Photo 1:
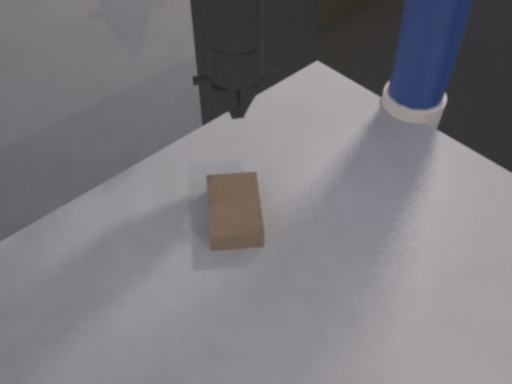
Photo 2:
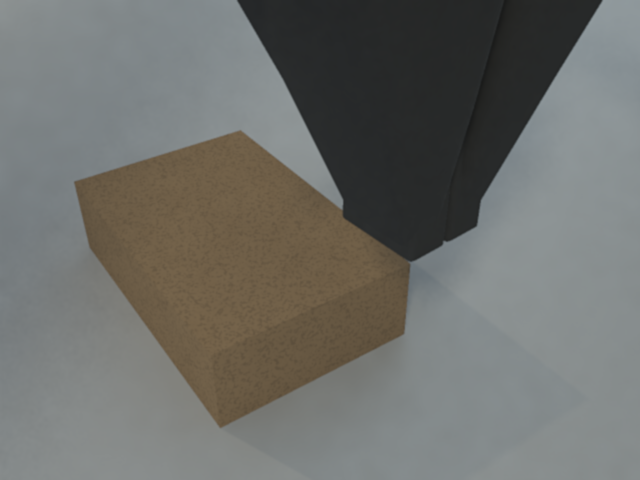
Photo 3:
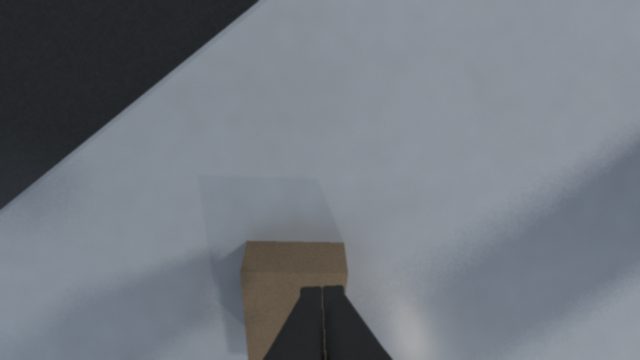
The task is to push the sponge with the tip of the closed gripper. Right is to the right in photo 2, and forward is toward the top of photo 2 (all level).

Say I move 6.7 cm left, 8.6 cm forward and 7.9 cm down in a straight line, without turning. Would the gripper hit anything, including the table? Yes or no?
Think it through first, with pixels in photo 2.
Path of the gripper's tip: (409, 222) to (156, 269)
Height above the table: 8.1 cm to 0.3 cm
After 9.6 cm, a finger hits the sponge at (217, 272).
Answer: Yes
